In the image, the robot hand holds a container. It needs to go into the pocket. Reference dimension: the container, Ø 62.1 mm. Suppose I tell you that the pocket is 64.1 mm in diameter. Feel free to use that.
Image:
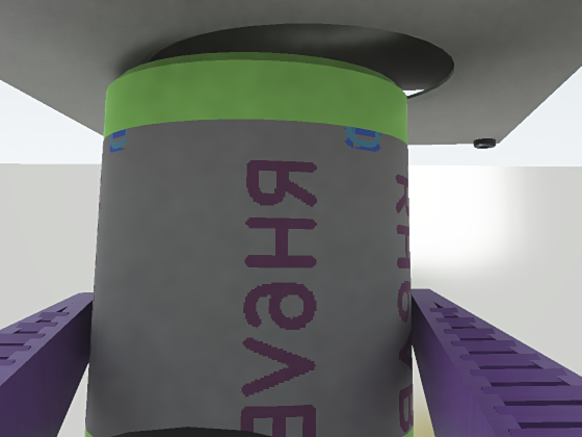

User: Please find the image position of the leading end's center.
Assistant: (258, 93)
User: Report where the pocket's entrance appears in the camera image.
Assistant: (301, 80)
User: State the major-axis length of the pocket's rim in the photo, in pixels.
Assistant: 307 px
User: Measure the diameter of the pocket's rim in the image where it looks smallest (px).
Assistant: 87 px
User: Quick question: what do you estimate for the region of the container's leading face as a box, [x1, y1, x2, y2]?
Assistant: [117, 52, 396, 121]
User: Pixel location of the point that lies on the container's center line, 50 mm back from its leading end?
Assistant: (253, 338)
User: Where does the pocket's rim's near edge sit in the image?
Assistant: (306, 27)
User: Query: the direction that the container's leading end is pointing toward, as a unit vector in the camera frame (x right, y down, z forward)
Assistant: [0.01, -0.98, 0.18]
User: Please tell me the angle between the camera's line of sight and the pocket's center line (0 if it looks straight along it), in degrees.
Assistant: 74°
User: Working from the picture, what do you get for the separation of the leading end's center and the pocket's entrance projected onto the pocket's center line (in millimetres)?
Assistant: 3 mm
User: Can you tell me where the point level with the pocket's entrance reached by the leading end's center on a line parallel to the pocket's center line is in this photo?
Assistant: (259, 80)
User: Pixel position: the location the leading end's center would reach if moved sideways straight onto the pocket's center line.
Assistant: (301, 93)
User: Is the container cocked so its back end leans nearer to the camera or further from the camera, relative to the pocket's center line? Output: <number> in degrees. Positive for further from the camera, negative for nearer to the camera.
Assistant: 1
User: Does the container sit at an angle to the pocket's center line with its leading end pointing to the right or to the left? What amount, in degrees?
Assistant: Right, 1°
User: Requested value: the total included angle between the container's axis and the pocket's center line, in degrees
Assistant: 1°
